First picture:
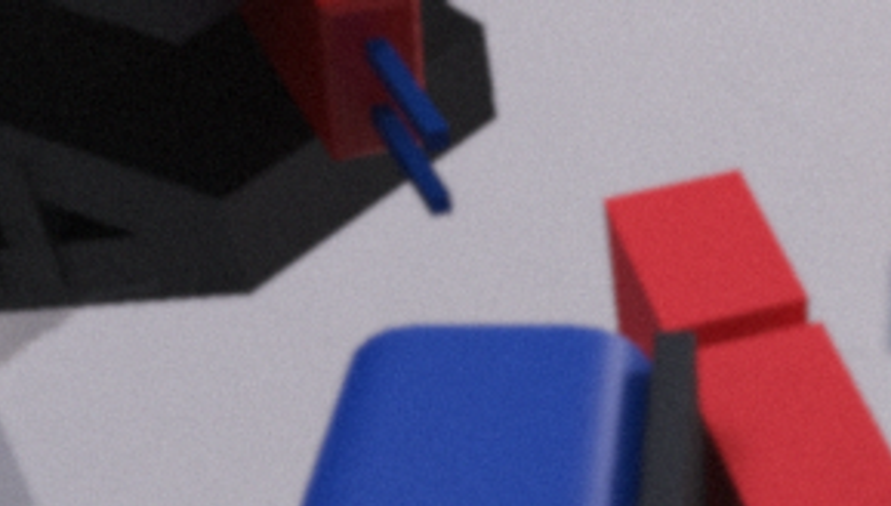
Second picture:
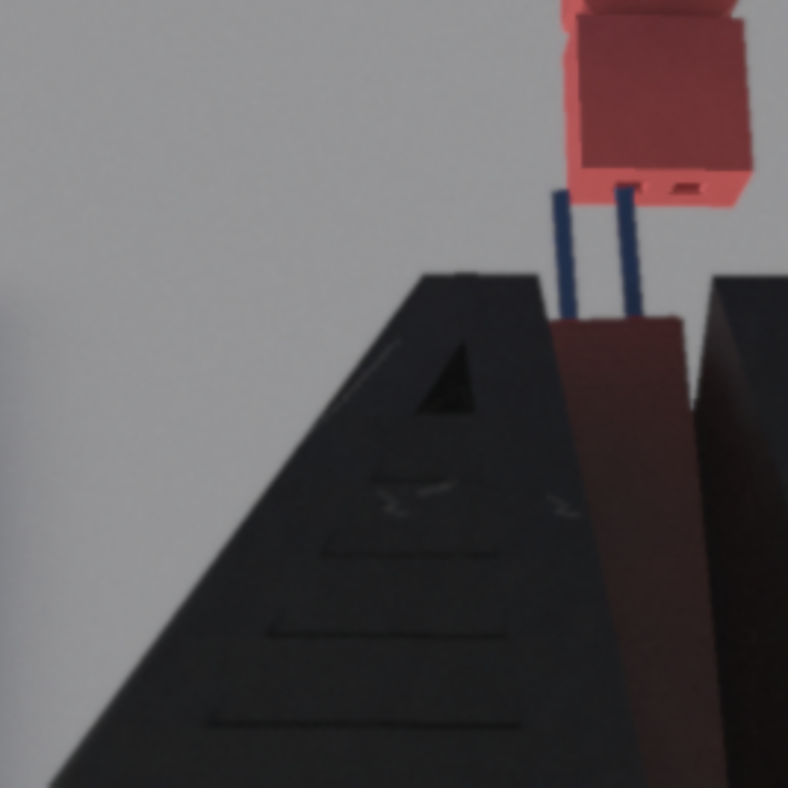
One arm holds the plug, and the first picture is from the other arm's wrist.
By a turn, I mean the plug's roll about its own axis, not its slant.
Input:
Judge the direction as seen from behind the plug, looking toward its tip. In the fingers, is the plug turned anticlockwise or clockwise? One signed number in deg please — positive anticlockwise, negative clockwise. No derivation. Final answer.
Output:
6.5
